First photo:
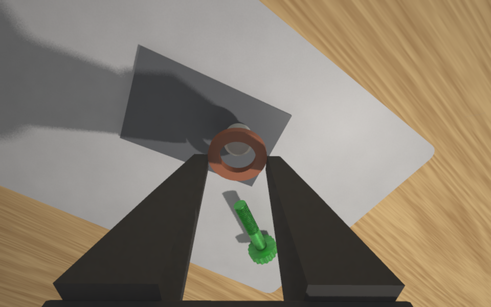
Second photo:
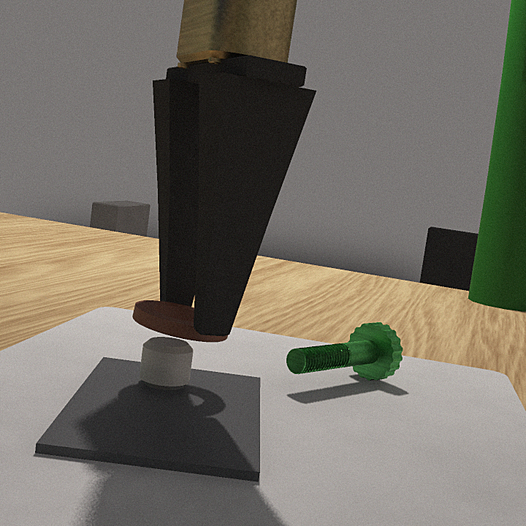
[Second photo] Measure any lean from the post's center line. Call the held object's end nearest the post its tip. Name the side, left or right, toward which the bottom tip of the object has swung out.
left
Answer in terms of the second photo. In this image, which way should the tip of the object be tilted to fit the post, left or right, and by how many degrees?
Right, 6.1 degrees
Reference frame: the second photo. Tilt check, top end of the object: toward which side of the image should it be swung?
Left
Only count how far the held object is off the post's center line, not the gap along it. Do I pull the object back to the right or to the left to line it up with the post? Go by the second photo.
left
